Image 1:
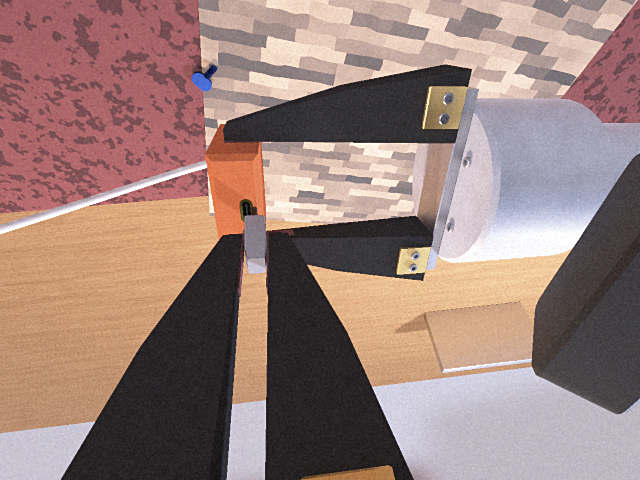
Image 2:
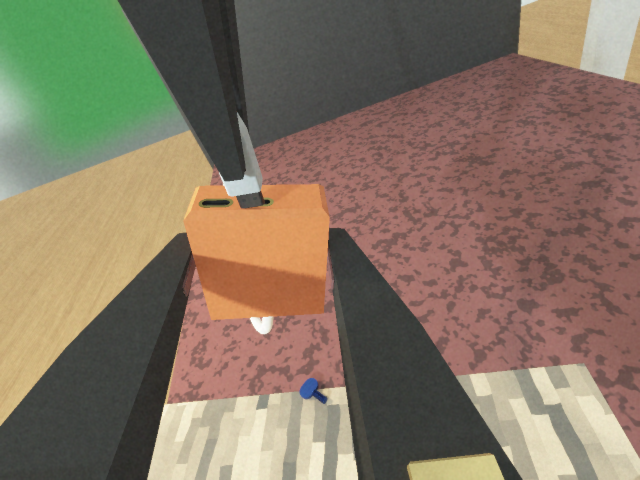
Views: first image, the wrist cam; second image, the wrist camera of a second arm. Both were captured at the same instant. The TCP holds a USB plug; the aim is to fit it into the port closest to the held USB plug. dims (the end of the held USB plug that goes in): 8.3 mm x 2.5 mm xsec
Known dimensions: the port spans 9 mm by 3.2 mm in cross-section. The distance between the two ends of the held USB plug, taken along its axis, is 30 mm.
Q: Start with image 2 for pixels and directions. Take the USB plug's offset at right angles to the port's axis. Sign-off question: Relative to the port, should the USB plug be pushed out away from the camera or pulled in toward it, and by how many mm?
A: Out away from the camera, 3.1 mm

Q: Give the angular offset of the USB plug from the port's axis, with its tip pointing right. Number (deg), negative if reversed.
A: 11

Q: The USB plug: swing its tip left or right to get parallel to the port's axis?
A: Left

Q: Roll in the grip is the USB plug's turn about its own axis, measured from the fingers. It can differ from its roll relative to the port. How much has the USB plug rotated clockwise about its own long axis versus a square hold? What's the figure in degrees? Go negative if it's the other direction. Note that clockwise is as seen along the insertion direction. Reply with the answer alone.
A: 2

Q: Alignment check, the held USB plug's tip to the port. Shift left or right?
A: Right

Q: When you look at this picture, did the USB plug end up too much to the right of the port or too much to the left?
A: left

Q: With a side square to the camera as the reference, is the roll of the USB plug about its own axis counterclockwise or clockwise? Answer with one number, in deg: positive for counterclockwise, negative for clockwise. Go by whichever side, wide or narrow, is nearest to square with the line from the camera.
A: -16
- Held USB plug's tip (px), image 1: (254, 214)
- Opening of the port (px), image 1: (246, 211)
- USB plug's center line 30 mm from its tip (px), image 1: (256, 265)
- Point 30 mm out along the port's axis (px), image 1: (242, 249)
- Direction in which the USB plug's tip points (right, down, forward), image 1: [-0.18, -0.67, 0.72]
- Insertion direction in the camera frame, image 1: [-0.15, -0.52, 0.84]
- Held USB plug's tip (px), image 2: (252, 205)
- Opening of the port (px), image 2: (256, 202)
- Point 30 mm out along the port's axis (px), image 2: (247, 112)
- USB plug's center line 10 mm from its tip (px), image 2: (243, 179)
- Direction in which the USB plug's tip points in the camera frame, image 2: [0.14, 0.73, 0.67]
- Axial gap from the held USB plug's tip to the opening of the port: 0.9 mm
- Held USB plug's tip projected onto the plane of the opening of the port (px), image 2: (253, 207)
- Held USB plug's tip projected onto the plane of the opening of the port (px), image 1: (254, 213)

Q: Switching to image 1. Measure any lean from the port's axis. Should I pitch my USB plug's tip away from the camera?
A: Yes.

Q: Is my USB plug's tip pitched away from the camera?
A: No.

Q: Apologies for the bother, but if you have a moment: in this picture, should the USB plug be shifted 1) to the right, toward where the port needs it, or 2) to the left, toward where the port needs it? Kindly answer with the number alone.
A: 2
